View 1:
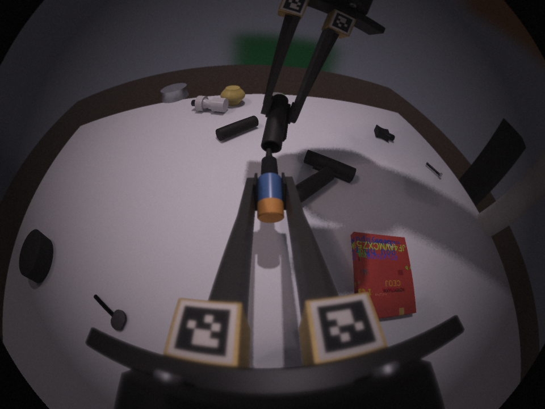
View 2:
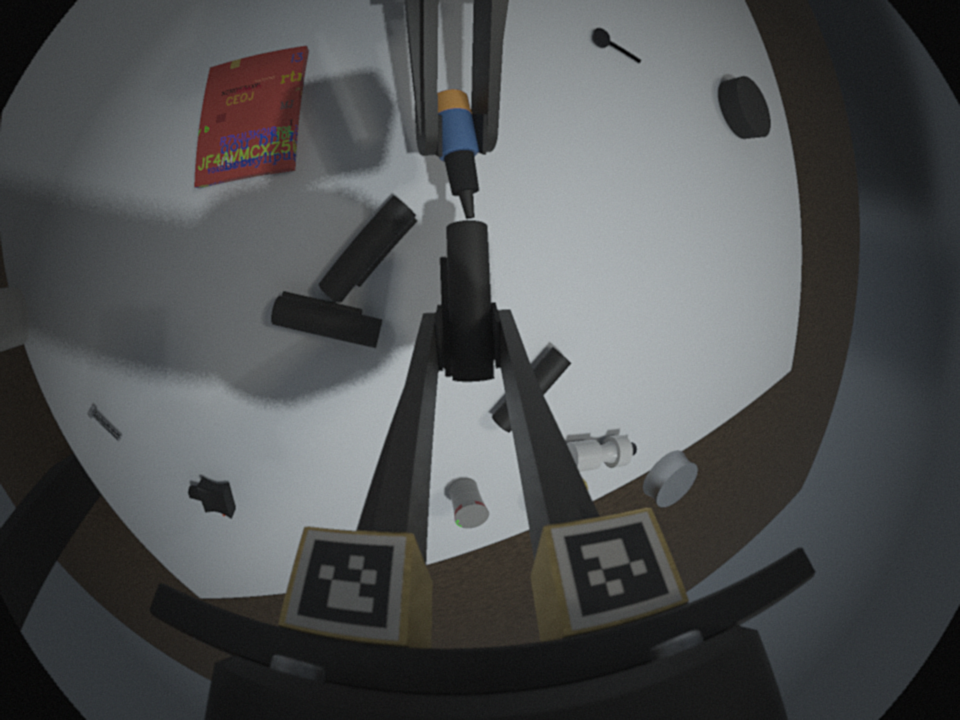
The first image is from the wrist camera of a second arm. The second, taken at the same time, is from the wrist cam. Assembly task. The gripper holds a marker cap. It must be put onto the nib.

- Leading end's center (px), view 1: [271, 147]
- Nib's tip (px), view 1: [268, 149]
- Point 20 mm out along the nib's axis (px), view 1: [268, 130]
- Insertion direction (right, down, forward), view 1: [0.03, 0.89, -0.46]
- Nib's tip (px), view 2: [470, 218]
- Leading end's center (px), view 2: [466, 226]
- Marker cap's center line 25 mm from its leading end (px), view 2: [469, 296]
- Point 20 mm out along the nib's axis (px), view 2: [480, 273]
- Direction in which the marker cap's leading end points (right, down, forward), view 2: [-0.04, -1.00, -0.07]
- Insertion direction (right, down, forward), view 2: [-0.17, -0.96, -0.22]
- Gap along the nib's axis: 2.8 mm
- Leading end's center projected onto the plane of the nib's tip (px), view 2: [465, 218]
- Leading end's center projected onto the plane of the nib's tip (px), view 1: [271, 150]
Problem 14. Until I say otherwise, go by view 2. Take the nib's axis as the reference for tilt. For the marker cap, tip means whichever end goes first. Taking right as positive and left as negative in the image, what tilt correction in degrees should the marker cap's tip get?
-7°
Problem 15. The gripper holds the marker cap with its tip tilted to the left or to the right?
The tip is tilted to the right.
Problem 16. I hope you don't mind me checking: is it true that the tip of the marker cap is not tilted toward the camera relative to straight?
Yes
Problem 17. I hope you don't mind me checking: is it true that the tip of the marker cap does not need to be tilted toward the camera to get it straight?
No
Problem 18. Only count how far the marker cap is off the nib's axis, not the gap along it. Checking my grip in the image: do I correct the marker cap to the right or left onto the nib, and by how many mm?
Right, 1.7 mm
